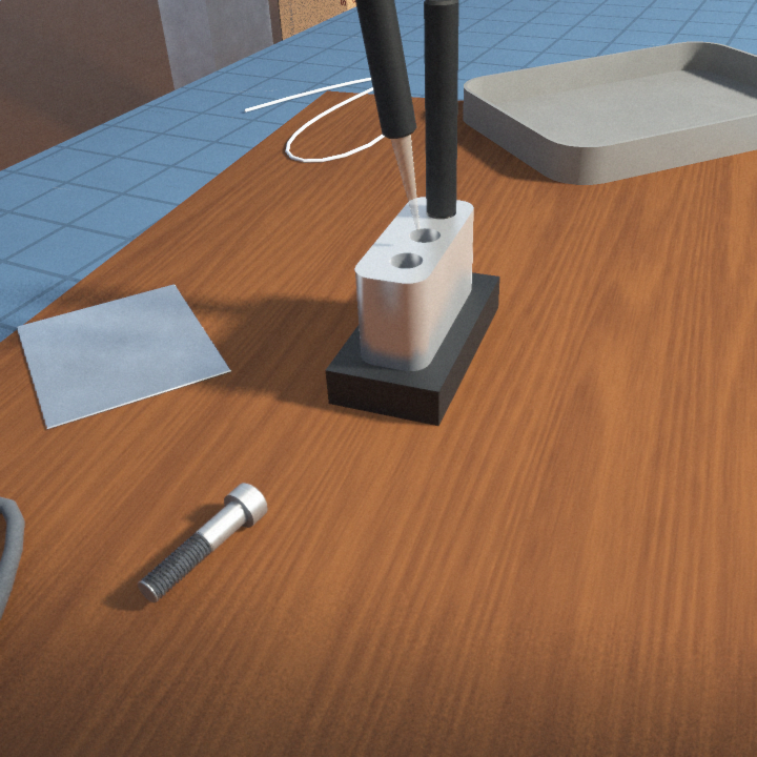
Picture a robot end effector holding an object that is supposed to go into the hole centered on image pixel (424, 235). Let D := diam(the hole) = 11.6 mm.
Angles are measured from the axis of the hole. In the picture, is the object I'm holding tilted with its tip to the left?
No

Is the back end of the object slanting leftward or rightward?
It slants leftward.

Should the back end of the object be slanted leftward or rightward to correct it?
It should be slanted rightward.

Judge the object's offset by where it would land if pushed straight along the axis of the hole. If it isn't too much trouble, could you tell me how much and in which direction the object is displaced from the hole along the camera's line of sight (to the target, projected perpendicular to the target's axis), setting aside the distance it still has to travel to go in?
9 mm toward the camera

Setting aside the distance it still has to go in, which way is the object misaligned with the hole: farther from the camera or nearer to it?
Nearer

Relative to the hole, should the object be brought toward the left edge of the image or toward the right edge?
It should be brought toward the right edge.
